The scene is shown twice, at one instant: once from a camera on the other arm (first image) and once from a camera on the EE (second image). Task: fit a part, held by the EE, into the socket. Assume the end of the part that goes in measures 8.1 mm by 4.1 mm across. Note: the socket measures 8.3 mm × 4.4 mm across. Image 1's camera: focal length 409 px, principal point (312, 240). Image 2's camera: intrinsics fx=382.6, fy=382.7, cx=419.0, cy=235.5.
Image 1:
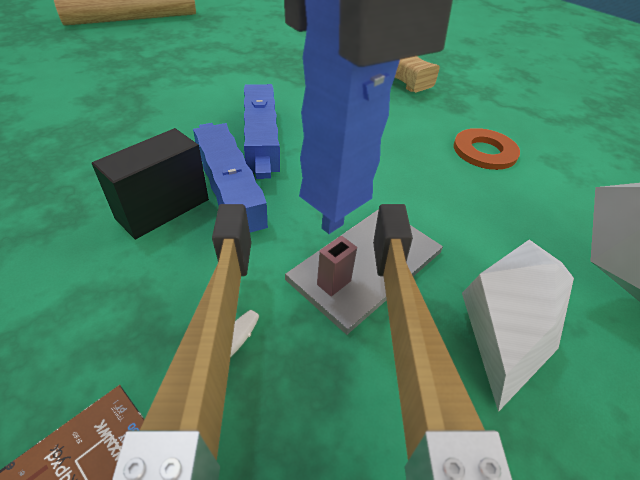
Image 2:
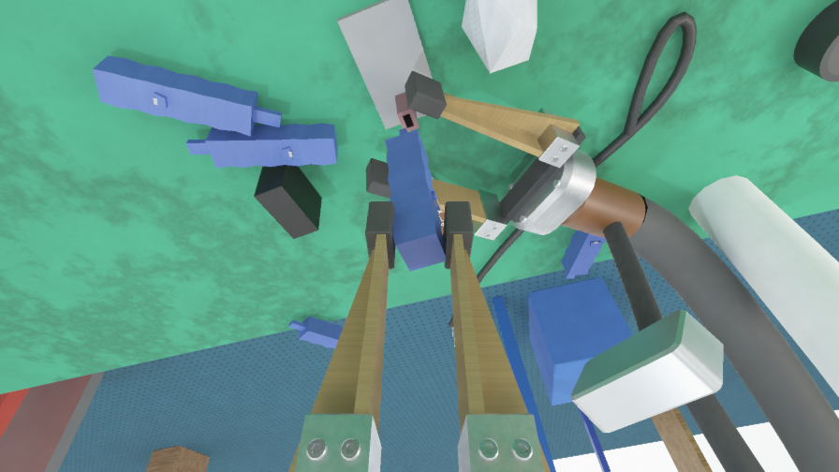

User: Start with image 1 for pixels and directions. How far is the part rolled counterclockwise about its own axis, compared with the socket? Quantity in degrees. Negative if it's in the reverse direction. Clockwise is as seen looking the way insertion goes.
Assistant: -1
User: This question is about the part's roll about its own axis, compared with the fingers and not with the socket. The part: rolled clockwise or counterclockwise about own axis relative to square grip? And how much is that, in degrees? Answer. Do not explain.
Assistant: 17 deg counterclockwise
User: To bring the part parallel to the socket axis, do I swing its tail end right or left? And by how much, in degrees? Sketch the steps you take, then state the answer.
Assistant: Tip at (332, 226)
50 mm back along its center line: (346, 105)
If it were straight, that would be at (346, 105)
The difference has a component of 0.0 px right
At about 3.43 px/mm, that's 0.0 / 3.43 = 0.0 mm
Its tail end leans asin(0.0 / 50) = 0° that way
Final answer: 0 deg
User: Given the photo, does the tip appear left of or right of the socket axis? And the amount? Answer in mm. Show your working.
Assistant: Tip at (332, 226), socket at (338, 249)
Gap along the axis ≈ 10.6 mm
Pushed straight in, it lands at (330, 245)
Its miss has a component of 8.5 px left
Scale that way ≈ 2.52 px/mm
Offset = 8.5 / 2.52 = 3.4 mm
Final answer: 3.4 mm left
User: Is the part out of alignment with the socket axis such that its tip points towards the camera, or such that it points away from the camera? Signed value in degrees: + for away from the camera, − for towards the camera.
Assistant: 0
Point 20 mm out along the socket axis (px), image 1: (343, 212)
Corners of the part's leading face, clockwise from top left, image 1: (321, 228), (335, 219), (343, 225), (329, 234)
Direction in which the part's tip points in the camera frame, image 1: [-0.04, 0.69, 0.73]
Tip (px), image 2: (404, 134)
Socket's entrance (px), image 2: (408, 120)
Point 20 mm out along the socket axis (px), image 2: (411, 140)
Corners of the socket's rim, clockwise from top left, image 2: (402, 116), (409, 113), (414, 125), (407, 128)
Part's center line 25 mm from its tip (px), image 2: (408, 161)
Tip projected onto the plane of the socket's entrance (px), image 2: (403, 124)
